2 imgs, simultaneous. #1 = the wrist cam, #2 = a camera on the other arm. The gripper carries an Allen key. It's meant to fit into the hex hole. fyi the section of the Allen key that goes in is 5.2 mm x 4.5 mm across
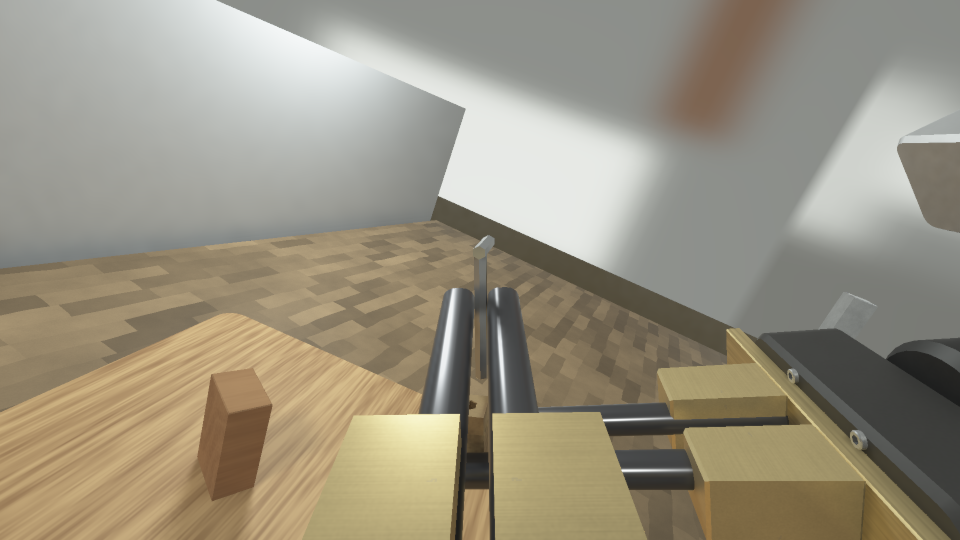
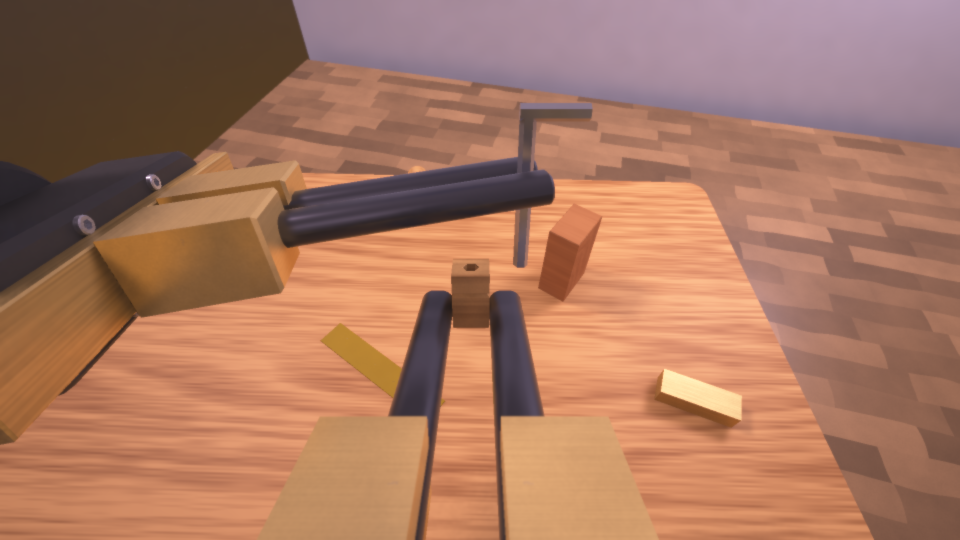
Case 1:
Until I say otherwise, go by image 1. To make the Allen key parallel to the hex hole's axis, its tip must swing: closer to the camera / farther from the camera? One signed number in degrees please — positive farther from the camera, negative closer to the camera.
0.0
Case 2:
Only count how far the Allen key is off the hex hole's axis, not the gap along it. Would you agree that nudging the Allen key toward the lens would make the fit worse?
No
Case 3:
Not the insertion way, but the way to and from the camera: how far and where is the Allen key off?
17.0 mm too far from the camera
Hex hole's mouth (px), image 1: (469, 405)
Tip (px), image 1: (481, 376)
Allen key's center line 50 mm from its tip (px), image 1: (480, 255)
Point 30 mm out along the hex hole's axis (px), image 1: (468, 328)
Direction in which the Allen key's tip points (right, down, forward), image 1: [0.01, 0.96, 0.27]
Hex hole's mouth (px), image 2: (470, 267)
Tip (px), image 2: (520, 265)
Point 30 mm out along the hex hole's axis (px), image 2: (469, 186)
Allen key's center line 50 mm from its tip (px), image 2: (528, 118)
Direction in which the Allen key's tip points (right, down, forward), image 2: [0.00, 0.86, 0.51]
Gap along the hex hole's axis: 1.5 mm
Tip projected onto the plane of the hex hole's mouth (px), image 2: (519, 268)
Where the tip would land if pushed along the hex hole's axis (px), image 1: (481, 380)
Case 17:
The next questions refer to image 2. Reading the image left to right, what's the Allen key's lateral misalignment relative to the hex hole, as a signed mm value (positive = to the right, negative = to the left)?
+17.6 mm
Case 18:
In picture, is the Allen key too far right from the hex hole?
Yes
